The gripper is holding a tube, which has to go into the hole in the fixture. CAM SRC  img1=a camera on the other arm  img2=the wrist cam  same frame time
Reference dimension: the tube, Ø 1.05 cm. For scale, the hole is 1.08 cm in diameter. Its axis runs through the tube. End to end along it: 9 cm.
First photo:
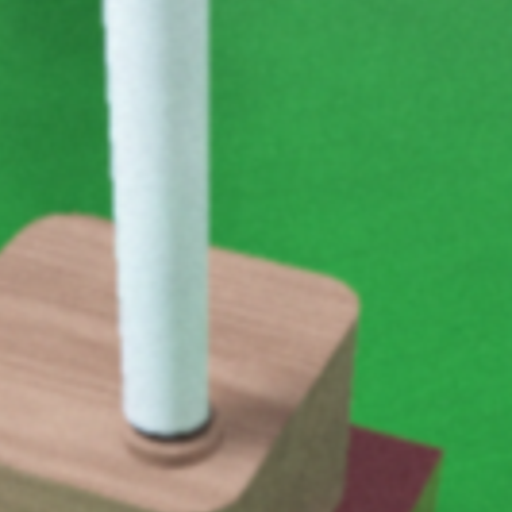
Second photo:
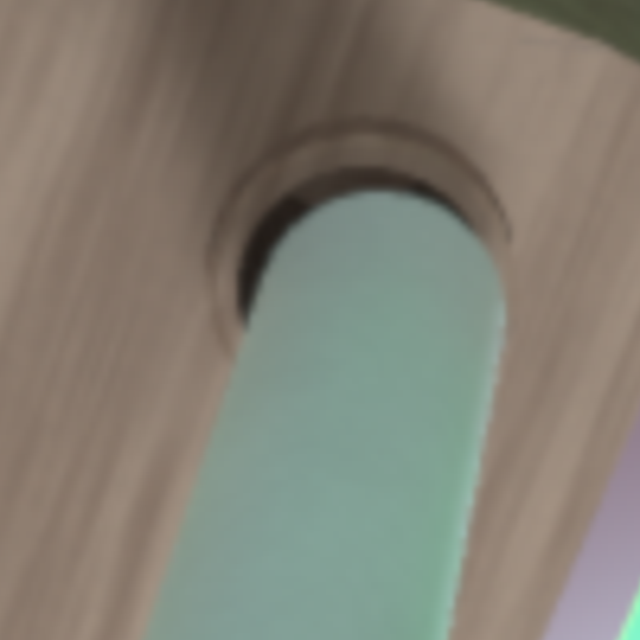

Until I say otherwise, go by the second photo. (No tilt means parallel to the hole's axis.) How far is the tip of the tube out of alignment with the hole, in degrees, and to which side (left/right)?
6.7 degrees, right
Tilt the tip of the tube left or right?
Left
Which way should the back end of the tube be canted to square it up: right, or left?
It should be canted right.
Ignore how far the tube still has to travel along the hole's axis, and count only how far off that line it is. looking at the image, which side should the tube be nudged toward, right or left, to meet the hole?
left
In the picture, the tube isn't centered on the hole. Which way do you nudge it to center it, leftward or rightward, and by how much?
Leftward, 0.7 mm
